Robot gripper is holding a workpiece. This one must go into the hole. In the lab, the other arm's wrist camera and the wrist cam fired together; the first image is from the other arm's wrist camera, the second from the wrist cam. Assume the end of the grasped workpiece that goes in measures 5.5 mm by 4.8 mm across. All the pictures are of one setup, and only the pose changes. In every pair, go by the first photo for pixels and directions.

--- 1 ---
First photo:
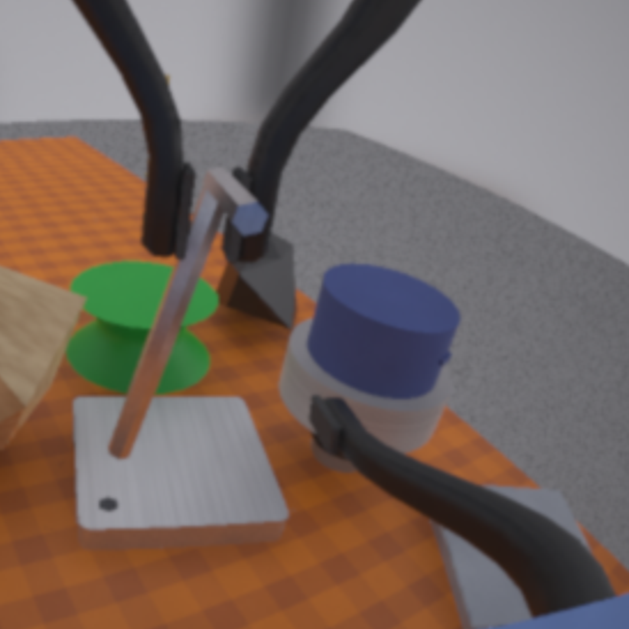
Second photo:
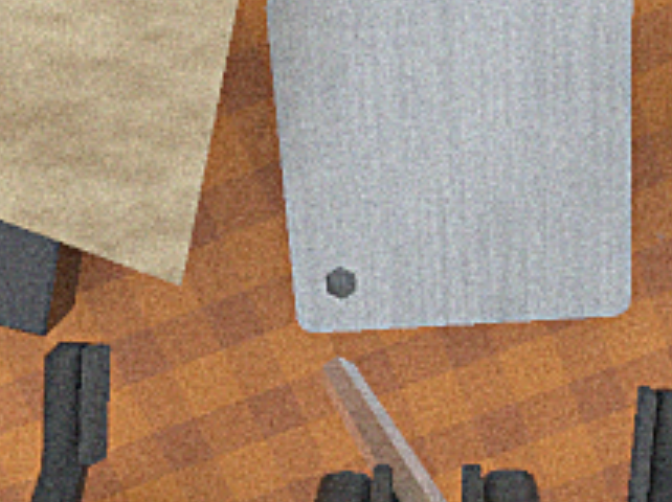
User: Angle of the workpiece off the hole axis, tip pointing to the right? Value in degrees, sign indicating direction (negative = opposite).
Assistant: -13
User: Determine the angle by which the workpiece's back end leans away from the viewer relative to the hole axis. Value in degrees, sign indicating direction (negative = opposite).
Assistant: +5
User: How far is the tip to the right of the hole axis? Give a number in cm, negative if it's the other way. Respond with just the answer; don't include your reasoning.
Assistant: +0.14

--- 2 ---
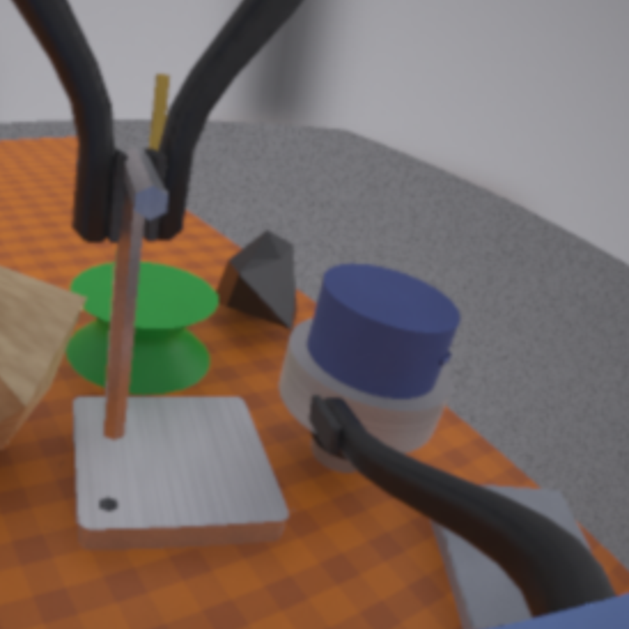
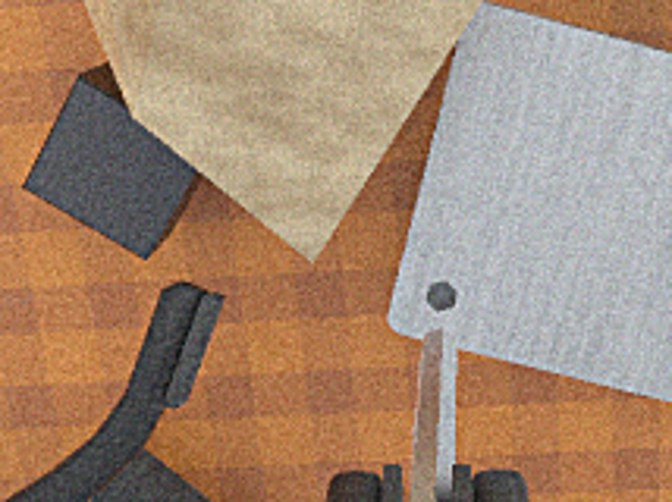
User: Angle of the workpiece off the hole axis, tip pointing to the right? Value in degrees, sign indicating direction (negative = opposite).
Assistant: 0
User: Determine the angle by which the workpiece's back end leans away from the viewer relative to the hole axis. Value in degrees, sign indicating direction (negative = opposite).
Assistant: 0
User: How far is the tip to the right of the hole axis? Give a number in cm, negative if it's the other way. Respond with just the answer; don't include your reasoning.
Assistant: 0.00
